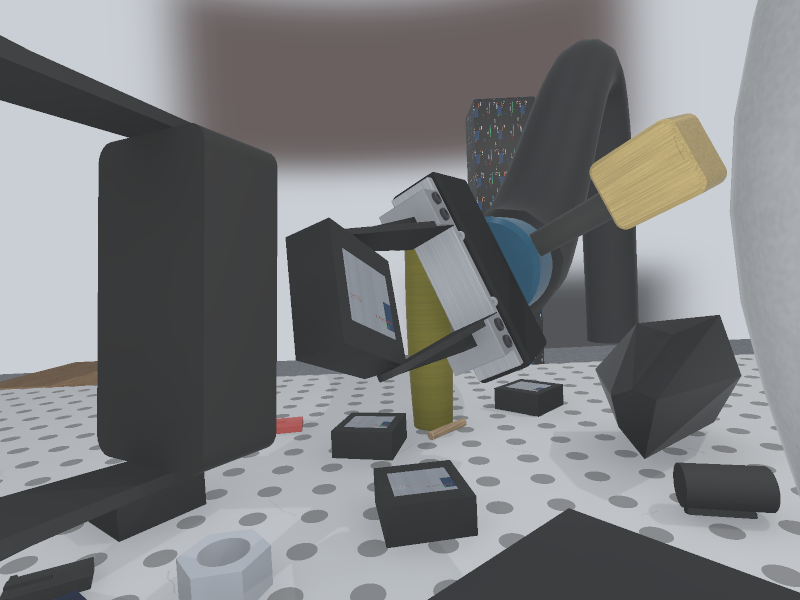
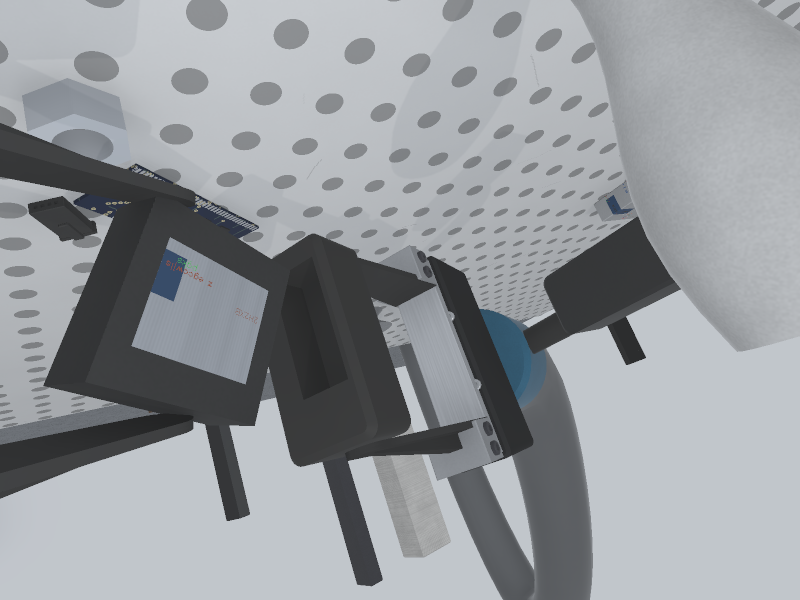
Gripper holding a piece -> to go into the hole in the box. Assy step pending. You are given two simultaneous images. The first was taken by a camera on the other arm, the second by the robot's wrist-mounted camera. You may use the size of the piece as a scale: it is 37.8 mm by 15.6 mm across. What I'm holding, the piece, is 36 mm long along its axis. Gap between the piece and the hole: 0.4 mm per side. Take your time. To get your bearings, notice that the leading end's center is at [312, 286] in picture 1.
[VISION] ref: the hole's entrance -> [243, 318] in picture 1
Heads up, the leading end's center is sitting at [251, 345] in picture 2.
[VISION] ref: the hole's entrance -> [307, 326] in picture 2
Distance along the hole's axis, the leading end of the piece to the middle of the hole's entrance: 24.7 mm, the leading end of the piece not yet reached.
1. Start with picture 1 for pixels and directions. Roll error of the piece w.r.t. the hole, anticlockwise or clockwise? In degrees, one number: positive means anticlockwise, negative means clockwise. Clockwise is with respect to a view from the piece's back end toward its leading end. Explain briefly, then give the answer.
Across its leading end, its midline runs from [306, 227] to [319, 352]
Matched to the hole, that would run from [324, 222] to [300, 354]
So it's rolled about 19° clockwise
Final answer: -19

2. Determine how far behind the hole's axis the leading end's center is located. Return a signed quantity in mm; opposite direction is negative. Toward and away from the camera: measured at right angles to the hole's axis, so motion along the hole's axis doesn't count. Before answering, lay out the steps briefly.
Picture 1: leading end at [312, 286], hole at [243, 318]
Picture 2: leading end at [251, 345], hole at [307, 326]
Let g be the gap along the axis, d the offset away from picture 1's camera, and s the offset downward in picture 1
s ≈ -8.0 mm
In picture 1 it looks 18.3 mm out along the axis: 0.71 g - 0.7 d - 0.03 s = 18.3
In picture 2 it looks 12.4 mm out along the axis: 0.65 g + 0.66 d + 0.39 s = 12.4
Solving: g = 24.7 mm, d = -0.8 mm
Final answer: -0.8

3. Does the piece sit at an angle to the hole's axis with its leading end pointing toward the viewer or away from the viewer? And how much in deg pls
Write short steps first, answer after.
Leading end at [312, 286]
30 mm back along its center line: [368, 314]
If it were straight, that would be at [369, 288]
The difference has a component of 0.9 px toward the viewer
At about 2.63 px/mm, that's 0.9 / 2.63 = 0.3 mm
Its back end leans asin(0.3 / 30) = 1° that way, so its leading end points away from the viewer
Final answer: 1° away

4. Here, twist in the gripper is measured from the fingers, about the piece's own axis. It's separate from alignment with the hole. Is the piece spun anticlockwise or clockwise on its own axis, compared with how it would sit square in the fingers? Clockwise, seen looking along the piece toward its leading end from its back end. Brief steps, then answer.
Across its leading end, its midline runs from [306, 227] to [319, 352]
Square in the fingers, that would run from [299, 231] to [327, 348]
So it's rolled about 8° anticlockwise
Final answer: anticlockwise
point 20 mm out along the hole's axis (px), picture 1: [300, 316]
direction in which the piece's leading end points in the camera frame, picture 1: [-0.45, -0.28, -0.85]
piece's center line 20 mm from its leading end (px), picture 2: [177, 315]
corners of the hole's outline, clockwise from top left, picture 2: [272, 281], [311, 256], [348, 379], [303, 400]
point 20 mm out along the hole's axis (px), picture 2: [256, 318]
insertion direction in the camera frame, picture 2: [0.48, 0.15, 0.86]
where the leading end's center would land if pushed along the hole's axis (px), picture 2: [316, 351]
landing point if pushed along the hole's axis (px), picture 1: [245, 283]

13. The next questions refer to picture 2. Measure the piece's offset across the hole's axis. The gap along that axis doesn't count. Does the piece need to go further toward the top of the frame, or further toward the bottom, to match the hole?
Further toward the top
